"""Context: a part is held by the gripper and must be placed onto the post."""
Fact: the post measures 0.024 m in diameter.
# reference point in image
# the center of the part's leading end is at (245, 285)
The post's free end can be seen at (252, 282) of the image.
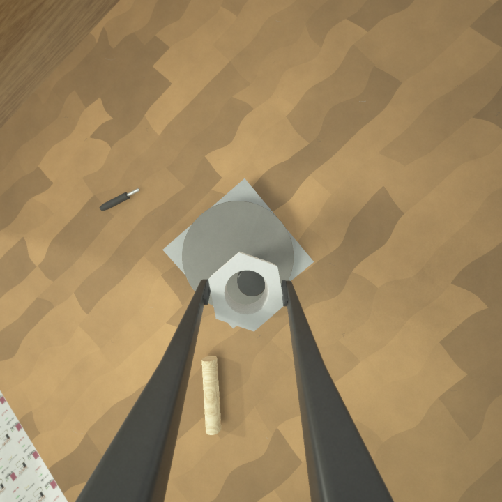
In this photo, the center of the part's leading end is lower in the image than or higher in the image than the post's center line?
Higher

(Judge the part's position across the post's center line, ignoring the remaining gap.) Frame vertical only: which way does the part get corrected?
Toward the bottom

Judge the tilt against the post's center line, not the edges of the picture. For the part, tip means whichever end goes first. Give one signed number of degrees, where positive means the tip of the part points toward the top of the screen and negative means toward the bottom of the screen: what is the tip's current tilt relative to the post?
-4

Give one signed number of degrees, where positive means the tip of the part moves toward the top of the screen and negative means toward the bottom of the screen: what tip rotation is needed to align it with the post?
4

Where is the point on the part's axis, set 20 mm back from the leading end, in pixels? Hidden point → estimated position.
(246, 292)

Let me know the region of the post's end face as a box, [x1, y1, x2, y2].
[238, 268, 266, 295]

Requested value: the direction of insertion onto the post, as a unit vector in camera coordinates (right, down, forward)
[-0.01, -0.10, 1.00]

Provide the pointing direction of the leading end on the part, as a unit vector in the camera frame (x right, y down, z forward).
[-0.05, -0.03, 1.00]

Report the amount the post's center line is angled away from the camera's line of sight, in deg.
13°

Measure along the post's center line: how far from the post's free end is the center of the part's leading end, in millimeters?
Unclear when looking along the axis: roughly 17 to 36 mm. A look from the side would settle it.

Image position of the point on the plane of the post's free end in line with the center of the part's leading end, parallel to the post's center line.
(246, 275)

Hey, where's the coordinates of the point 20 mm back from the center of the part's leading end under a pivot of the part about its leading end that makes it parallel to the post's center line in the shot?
(245, 294)
